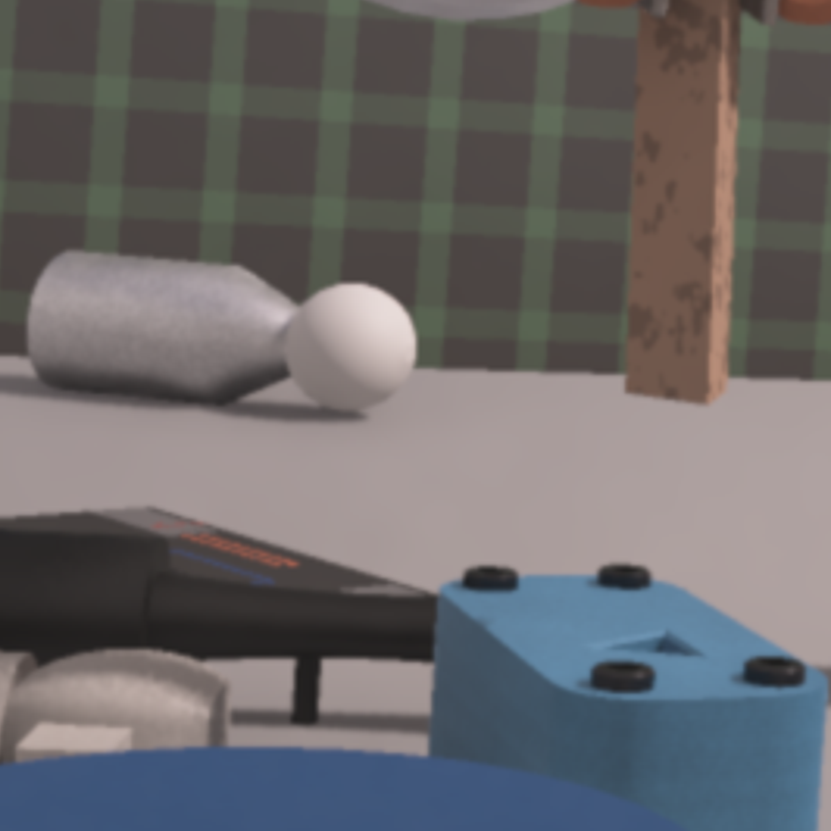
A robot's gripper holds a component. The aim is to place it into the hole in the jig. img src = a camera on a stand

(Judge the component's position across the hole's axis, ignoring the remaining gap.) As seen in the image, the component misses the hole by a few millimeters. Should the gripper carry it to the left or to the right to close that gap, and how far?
To the left, 2 mm

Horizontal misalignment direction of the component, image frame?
right

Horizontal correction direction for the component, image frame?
left

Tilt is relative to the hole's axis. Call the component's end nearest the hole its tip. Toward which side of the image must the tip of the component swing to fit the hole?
Left

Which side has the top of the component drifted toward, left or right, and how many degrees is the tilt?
Left, 1.9°

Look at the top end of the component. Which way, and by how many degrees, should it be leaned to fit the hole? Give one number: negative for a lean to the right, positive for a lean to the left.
-1.9°
